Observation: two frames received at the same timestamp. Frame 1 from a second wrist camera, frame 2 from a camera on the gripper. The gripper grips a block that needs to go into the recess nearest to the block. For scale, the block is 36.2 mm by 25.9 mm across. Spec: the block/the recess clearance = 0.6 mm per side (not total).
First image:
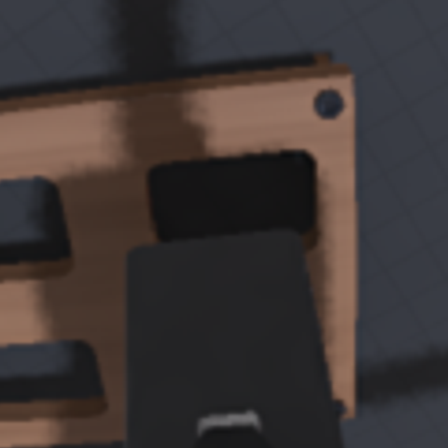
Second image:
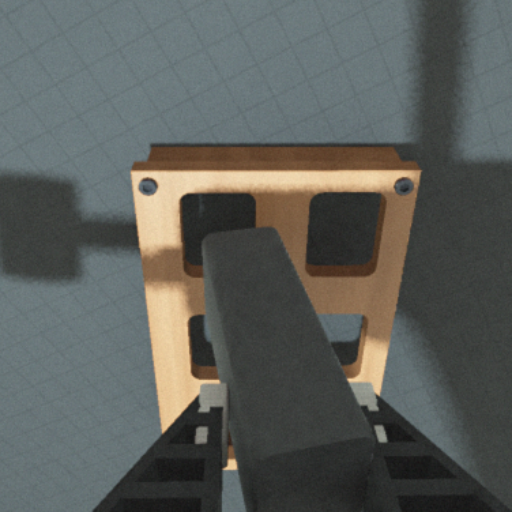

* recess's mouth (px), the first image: (234, 210)
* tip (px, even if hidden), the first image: (216, 278)
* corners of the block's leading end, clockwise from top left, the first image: (126, 246), (298, 227), (299, 306), (143, 324)
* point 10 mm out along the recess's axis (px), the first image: (237, 234)
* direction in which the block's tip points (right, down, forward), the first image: [-0.05, -0.65, 0.76]
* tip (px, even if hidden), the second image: (240, 272)
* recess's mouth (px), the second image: (218, 237)
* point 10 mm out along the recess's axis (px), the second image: (217, 253)
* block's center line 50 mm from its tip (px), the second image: (277, 388)
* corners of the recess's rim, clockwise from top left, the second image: (177, 192), (256, 192), (255, 277), (184, 277)
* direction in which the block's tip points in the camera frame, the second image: [-0.21, -0.47, 0.86]
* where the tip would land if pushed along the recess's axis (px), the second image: (240, 248)
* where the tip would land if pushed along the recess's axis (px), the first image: (214, 243)

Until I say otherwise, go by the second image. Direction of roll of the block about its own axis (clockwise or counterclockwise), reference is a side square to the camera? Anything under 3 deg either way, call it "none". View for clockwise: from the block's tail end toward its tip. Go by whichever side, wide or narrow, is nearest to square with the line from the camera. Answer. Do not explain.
clockwise

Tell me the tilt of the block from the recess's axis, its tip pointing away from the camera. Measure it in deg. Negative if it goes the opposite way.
1

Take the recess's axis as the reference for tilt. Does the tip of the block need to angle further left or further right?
Further right

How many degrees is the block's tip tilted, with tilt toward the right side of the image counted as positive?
-11°

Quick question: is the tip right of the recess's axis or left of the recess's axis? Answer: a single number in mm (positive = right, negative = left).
8.3

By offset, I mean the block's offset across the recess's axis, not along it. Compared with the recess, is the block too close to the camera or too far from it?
Too far
